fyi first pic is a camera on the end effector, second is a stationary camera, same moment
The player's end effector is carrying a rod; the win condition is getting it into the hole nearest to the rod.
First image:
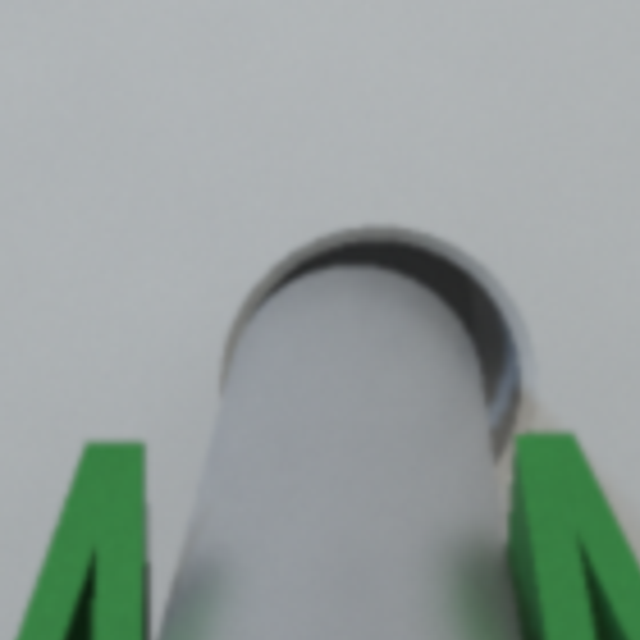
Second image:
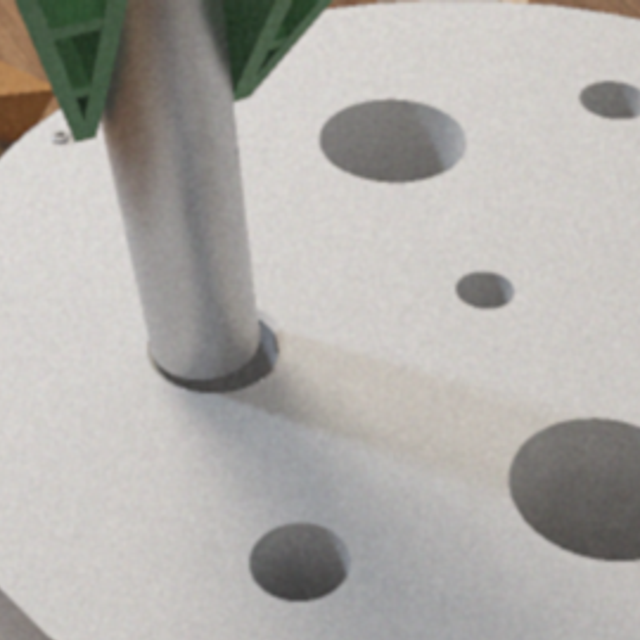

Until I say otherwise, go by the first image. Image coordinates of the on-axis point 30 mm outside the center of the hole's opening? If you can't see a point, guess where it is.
(409, 461)
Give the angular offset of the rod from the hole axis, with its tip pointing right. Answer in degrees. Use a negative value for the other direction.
4.1
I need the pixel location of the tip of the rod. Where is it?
(355, 392)
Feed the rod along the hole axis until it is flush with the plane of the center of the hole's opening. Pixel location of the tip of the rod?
(353, 386)
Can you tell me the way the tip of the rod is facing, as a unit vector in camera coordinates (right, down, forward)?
[0.06, -0.05, 1.00]
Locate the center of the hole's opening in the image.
(378, 385)
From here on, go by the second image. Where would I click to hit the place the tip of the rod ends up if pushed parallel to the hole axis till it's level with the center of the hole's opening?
(205, 348)
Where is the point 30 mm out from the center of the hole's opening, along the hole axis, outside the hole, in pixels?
(203, 205)
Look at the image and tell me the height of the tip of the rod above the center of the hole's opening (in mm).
2.6 mm
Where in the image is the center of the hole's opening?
(216, 345)
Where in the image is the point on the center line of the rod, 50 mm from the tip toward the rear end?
(164, 98)
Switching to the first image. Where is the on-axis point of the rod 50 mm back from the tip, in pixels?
(343, 602)
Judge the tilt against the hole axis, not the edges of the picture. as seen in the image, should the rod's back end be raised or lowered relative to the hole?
it should be raised.
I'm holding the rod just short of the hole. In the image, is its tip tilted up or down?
Up
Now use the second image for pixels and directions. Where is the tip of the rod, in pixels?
(204, 337)
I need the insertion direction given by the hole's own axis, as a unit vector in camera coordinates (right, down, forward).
[-0.01, 0.62, 0.79]
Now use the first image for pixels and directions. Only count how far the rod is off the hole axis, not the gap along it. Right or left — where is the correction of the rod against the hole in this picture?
Right
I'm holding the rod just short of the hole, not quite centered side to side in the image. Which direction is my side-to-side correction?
Rightward.
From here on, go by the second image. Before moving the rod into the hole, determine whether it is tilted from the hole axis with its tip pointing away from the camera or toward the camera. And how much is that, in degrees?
Away, 5.3°
